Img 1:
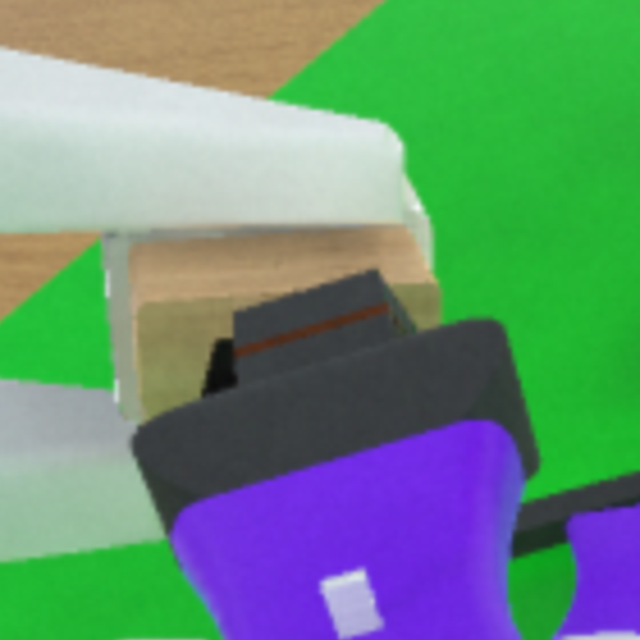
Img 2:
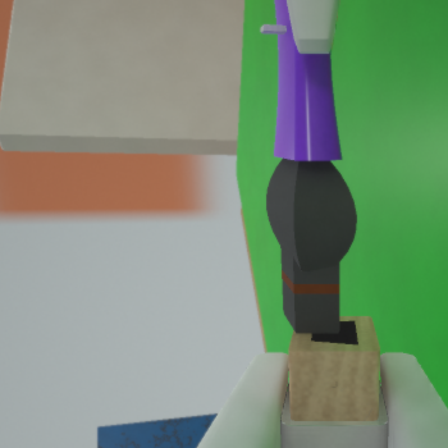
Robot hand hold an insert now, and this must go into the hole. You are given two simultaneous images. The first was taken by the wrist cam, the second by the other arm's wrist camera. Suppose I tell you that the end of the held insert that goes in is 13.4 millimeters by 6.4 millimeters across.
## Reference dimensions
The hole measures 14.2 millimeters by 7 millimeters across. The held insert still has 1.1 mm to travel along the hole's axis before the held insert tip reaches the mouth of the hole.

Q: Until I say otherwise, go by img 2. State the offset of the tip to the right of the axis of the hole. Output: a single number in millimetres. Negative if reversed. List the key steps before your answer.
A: Tip at (308, 322), hole at (334, 331)
Gap along the axis ≈ 1.1 mm
Pushed straight in, it lands at (308, 328)
Its miss has a component of 25.5 px to the left
Scale that way ≈ 6.31 px/mm
Offset = 25.5 / 6.31 = 4.0 mm
Answer: -4.0
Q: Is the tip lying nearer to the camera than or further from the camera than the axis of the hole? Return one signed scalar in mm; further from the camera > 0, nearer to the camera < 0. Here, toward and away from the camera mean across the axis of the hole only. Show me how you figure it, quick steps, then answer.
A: Img 2: tip at (308, 322), hole at (334, 331)
Img 1: tip at (318, 330), hole at (292, 382)
Let g be the gap along the axis, d the offset away from img 2's camera, and s the offset to the right in img 2
s ≈ -4.0 mm
In img 2 it looks 1.5 mm out along the axis: 0.96 g + 0.27 d + 0.01 s = 1.5
In img 1 it looks 2.6 mm across the axis (right is positive): 0.98 d - 0.21 s = 2.6
Solving: g = 1.1 mm, d = 1.8 mm
Answer: 1.8
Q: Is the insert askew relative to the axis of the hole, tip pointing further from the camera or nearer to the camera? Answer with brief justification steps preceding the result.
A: If it were straight, the insert would be seen about 75° from end-on
It's seen about 71° from end-on
Its tail end leans 75 - 71 = 4° nearer to the camera, so its tip points further from the camera
Answer: further
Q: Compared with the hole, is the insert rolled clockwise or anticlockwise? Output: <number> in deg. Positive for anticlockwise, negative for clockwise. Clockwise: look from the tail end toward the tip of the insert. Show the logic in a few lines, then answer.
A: Across its tip, its midline runs from (290, 323) to (327, 320)
Matched to the hole, that would run from (289, 322) to (327, 322)
So it's rolled about 16° anticlockwise
Answer: 16
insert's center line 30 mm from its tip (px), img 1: (356, 560)
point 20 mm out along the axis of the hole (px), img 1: (336, 527)
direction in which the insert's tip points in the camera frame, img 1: [-0.09, -0.53, 0.84]
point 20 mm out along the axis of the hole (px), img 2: (334, 199)
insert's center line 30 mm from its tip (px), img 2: (304, 116)
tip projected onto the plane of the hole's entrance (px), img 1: (316, 323)
